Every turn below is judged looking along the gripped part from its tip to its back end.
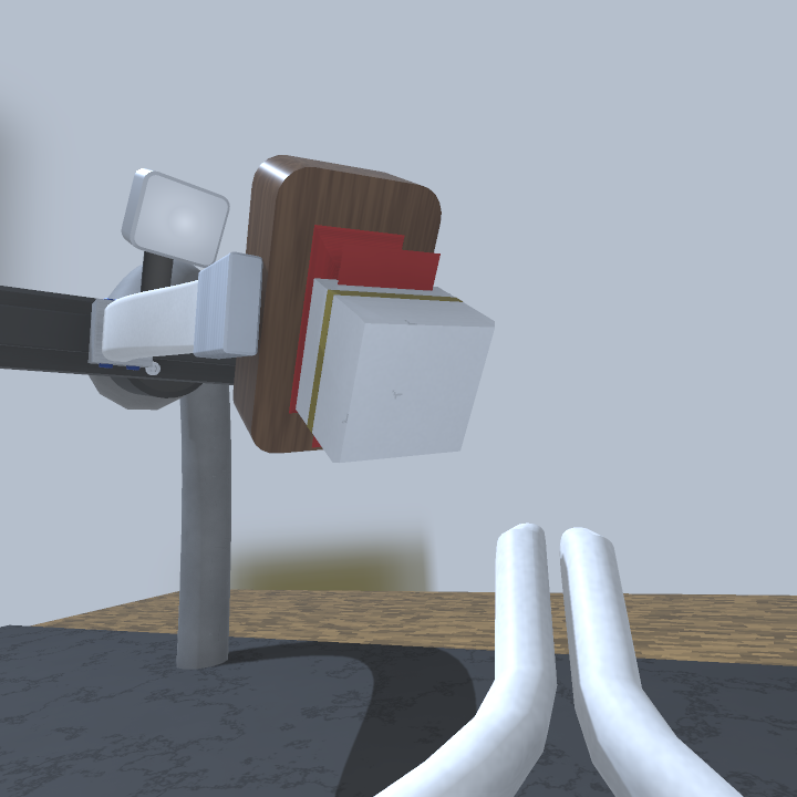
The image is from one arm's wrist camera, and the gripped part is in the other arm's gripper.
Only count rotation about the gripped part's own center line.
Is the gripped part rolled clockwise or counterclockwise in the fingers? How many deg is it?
6 degrees counterclockwise
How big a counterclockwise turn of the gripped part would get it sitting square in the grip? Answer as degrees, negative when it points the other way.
-6
